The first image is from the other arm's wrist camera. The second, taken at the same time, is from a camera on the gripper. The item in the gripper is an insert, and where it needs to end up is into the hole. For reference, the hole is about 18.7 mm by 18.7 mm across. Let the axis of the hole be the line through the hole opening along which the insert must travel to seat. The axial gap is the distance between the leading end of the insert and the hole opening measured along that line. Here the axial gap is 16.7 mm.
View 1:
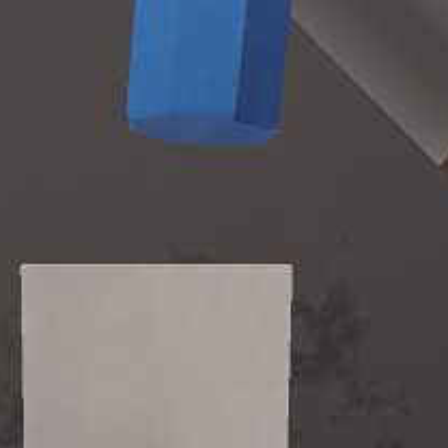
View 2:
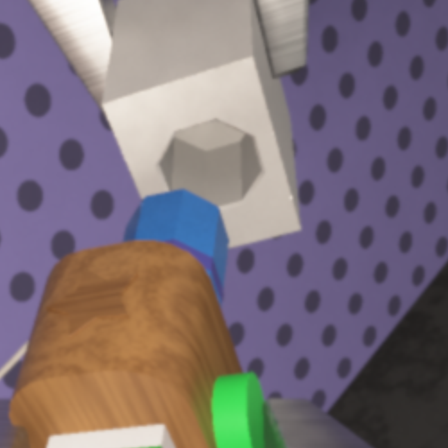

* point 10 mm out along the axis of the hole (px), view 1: (149, 190)
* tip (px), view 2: (178, 229)
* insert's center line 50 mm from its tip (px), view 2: (141, 438)
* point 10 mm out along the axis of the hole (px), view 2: (210, 199)

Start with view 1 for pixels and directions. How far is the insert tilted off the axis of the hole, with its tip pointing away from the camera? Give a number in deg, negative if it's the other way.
0

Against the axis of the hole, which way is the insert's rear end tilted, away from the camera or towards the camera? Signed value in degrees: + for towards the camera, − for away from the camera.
0

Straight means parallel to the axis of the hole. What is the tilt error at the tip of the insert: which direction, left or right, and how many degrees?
Left, 5°

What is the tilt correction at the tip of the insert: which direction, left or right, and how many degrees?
Right, 5°
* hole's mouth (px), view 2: (210, 168)
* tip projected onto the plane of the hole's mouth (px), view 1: (199, 276)
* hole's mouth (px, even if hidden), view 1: (149, 276)
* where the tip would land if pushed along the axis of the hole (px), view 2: (180, 177)
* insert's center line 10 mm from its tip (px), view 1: (209, 42)

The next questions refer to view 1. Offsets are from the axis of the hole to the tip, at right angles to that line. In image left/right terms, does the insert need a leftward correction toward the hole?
Yes
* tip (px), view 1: (200, 132)

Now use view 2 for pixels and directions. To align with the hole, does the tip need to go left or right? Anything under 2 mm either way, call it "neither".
right

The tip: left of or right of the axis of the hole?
left

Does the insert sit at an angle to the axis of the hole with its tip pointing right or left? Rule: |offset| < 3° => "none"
right

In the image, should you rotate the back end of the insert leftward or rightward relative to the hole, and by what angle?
Rightward, 5°
